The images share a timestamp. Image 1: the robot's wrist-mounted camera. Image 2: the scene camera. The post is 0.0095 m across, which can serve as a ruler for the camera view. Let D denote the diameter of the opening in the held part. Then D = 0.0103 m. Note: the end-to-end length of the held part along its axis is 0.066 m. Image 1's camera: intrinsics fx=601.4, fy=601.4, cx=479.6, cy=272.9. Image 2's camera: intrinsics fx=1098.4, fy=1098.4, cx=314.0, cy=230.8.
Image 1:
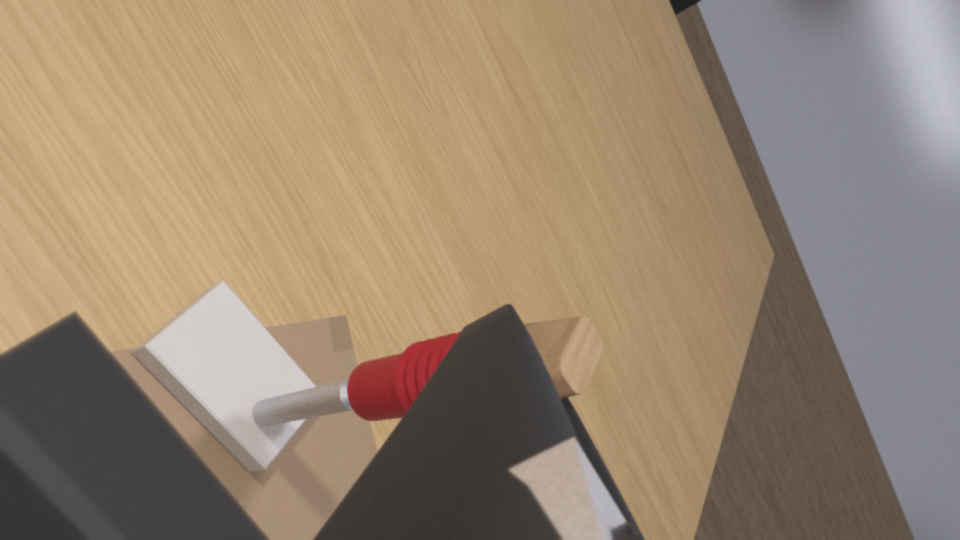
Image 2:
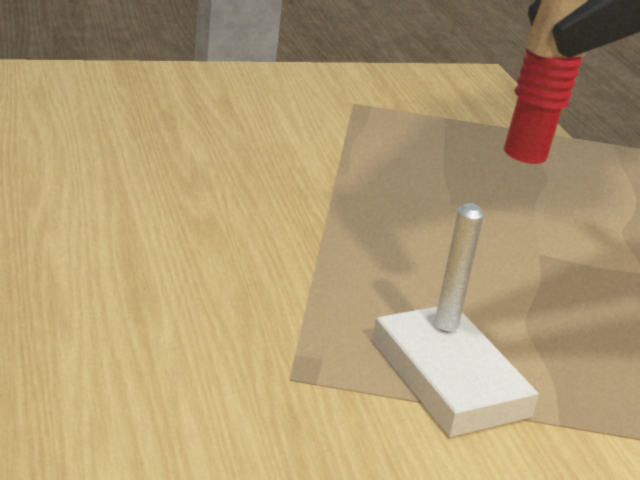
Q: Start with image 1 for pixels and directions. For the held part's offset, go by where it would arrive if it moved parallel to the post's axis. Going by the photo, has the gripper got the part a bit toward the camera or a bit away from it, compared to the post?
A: A bit toward the camera, 14.2 mm.
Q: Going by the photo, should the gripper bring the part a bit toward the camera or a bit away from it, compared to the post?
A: A bit away from the camera, 14.2 mm.
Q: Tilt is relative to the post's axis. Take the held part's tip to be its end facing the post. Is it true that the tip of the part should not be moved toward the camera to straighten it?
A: No
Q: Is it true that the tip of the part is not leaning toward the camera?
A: Yes
